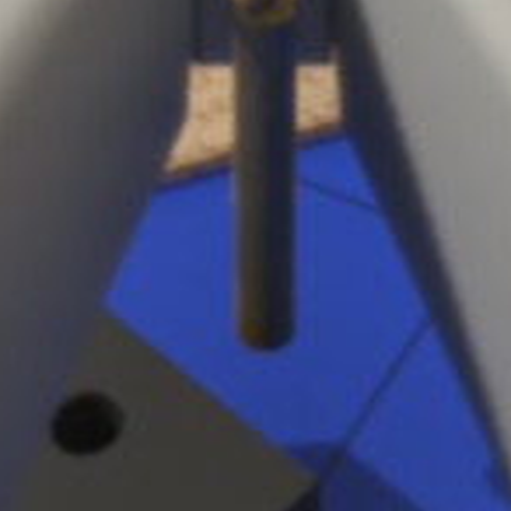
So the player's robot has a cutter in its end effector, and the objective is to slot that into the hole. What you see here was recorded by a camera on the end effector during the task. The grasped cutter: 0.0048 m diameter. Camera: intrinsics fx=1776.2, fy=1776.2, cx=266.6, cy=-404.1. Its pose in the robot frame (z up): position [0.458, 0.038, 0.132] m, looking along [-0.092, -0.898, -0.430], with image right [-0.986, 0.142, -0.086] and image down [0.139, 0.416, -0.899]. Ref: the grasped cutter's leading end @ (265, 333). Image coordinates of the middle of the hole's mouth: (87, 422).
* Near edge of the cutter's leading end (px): (269, 352)
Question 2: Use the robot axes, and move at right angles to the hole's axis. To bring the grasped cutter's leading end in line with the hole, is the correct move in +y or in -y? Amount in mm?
+y, 5 mm
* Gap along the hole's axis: 0 mm
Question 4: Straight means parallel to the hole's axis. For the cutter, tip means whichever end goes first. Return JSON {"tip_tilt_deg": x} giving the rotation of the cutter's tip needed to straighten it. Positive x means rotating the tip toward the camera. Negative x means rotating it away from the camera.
{"tip_tilt_deg": -3}
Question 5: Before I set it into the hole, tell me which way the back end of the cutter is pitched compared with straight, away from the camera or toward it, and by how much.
Away from the camera by 3°
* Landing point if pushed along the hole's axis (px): (265, 337)
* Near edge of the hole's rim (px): (90, 453)
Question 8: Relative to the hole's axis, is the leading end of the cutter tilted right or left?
Left
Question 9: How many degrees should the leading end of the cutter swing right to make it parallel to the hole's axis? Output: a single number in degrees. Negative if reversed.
6
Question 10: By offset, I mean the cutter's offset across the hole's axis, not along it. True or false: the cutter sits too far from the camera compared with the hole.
True
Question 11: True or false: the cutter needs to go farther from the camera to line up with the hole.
False
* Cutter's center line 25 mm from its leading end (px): (265, 70)
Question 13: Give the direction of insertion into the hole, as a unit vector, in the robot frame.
[0.00, 0.00, -1.00]
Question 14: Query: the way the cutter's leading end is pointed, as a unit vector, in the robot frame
[0.10, 0.06, -0.99]
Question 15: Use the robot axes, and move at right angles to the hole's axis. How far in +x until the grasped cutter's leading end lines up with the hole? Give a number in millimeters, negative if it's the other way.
14
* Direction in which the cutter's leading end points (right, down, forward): [0.00, 0.93, 0.37]
